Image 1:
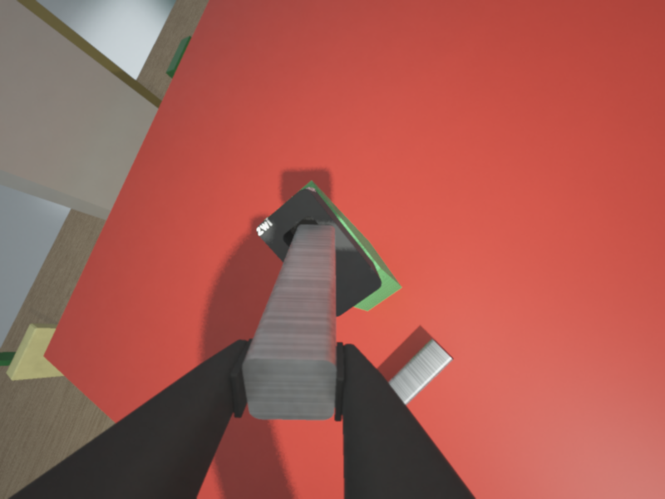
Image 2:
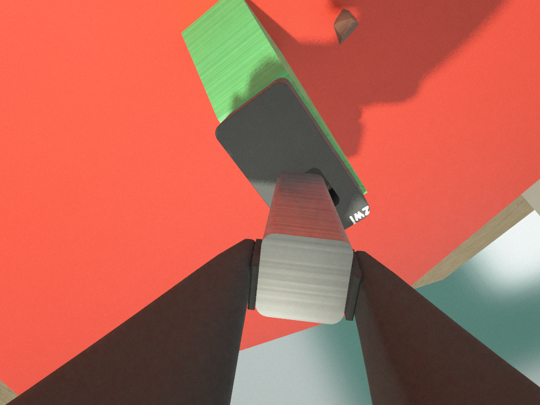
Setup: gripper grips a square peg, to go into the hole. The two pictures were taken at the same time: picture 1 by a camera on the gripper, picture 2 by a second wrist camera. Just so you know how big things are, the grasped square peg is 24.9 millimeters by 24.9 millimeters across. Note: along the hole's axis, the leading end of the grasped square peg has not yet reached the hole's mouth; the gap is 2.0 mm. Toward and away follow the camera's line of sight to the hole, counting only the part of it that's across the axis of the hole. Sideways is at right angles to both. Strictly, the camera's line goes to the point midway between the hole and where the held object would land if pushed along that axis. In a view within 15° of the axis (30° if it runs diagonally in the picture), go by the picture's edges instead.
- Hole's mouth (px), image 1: (307, 240)
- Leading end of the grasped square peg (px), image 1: (316, 242)
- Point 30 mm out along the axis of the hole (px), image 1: (301, 253)
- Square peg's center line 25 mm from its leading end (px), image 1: (313, 259)
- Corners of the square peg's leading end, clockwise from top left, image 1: (297, 224), (335, 225), (333, 259), (297, 258)
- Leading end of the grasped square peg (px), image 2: (298, 195)
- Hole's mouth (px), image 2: (309, 196)
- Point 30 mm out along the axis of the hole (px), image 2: (312, 218)
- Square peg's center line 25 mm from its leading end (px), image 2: (299, 206)
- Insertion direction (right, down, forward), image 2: [0.06, -0.37, 0.93]
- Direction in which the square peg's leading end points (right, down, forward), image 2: [0.06, -0.23, 0.97]
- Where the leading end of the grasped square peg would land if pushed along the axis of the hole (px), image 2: (298, 194)
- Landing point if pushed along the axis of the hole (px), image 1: (316, 241)

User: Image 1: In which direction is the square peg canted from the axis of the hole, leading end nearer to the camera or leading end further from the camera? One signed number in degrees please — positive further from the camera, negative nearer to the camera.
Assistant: -7

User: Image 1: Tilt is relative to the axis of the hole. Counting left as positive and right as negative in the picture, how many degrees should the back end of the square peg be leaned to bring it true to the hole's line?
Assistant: 4°

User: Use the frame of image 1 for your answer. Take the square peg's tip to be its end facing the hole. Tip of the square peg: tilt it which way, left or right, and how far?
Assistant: 4° to the right

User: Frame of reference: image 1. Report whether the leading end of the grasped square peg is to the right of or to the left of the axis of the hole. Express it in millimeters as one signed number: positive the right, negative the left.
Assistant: 6.0
